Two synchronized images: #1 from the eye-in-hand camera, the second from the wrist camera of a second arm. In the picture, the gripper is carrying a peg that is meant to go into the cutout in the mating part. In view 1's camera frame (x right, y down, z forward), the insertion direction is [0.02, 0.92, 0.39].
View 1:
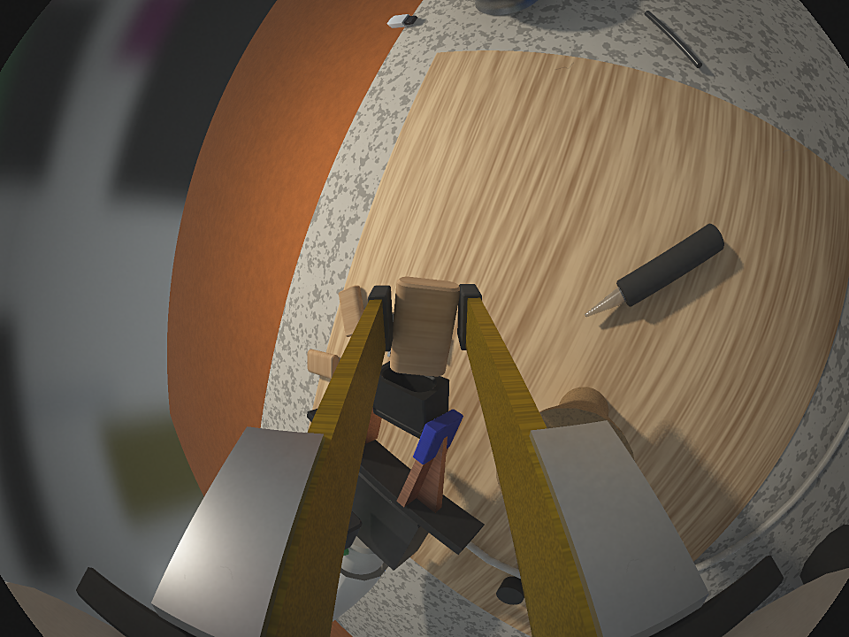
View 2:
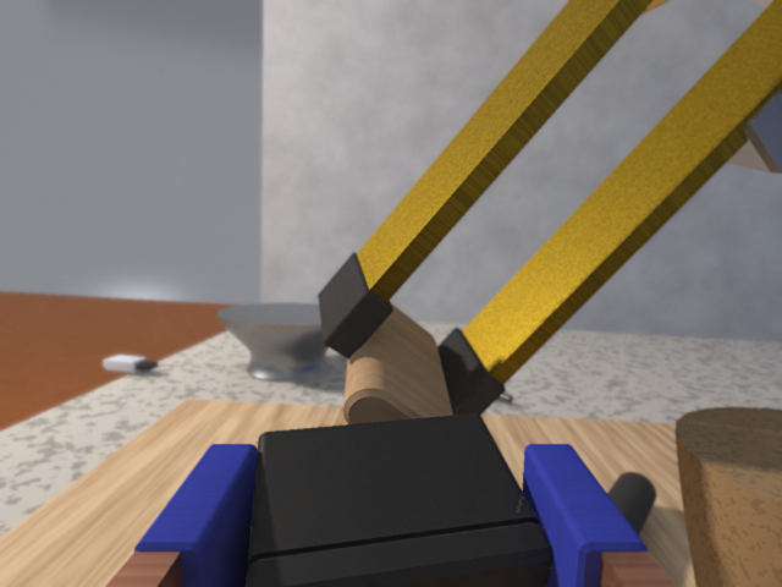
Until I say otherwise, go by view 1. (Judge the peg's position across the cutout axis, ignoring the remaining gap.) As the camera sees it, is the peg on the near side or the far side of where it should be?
the near side
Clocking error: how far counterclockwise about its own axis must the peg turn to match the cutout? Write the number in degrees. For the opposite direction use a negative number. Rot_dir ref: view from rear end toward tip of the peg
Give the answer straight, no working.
-38
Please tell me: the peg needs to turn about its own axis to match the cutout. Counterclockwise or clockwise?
Clockwise
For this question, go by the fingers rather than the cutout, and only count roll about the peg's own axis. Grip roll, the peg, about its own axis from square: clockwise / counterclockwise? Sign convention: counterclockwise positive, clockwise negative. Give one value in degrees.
0
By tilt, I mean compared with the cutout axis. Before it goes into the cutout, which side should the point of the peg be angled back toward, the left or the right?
It should be angled back toward the right.
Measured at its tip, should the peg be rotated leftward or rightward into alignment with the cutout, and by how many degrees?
Rightward, 7°
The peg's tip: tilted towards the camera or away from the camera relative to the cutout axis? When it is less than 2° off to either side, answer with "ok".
Away
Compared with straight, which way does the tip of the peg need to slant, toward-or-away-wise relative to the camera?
Toward the camera
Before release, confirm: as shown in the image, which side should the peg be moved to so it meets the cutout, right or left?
Left
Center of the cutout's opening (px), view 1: [407, 377]
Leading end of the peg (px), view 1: [417, 369]
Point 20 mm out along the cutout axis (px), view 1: [405, 339]
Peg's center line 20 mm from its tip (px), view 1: [422, 331]
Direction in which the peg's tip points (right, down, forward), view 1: [-0.12, 0.88, 0.46]
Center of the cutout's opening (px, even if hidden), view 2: [373, 470]
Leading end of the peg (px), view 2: [403, 437]
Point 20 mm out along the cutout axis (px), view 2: [358, 396]
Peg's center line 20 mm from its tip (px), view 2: [398, 374]
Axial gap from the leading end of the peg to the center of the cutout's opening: 6.7 mm
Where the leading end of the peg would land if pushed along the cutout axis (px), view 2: [412, 464]
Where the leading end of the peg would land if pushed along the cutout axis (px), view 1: [417, 382]
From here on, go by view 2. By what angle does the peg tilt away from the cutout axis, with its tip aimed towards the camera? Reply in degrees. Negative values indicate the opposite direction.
+3
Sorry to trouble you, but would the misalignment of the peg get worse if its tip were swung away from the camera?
No
